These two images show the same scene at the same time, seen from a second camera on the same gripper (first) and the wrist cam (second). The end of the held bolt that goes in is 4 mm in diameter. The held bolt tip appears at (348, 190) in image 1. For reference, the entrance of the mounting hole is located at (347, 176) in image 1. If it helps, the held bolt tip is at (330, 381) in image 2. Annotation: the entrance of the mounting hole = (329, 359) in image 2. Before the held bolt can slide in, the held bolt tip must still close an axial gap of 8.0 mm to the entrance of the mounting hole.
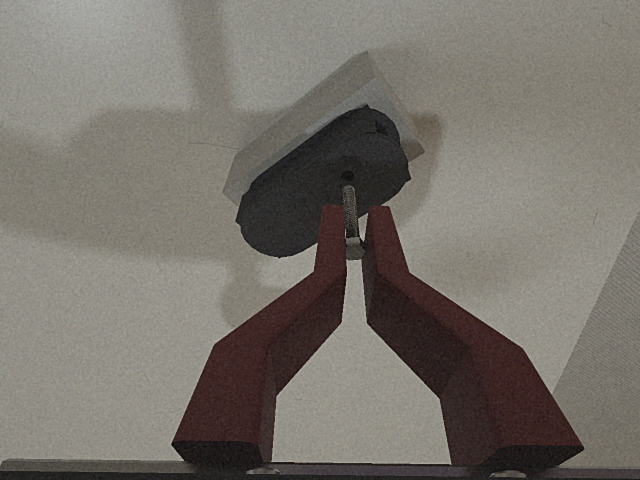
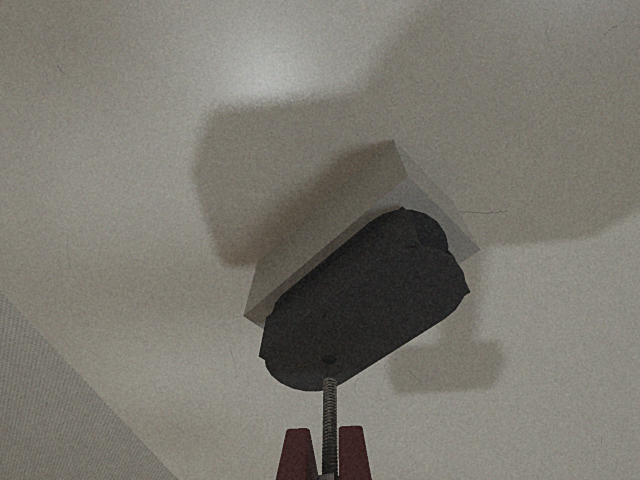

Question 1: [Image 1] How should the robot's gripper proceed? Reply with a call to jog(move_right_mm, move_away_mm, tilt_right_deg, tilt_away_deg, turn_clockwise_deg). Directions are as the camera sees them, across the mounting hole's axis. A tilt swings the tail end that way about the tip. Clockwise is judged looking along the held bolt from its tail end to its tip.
jog(0.2, -0.1, 0, 0, 0)
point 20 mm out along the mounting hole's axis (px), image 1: (351, 212)
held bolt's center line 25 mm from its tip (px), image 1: (353, 240)
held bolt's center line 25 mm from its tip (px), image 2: (329, 470)
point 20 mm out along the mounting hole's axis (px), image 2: (329, 419)
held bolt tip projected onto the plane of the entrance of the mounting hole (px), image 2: (330, 359)
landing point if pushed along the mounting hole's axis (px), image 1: (347, 176)
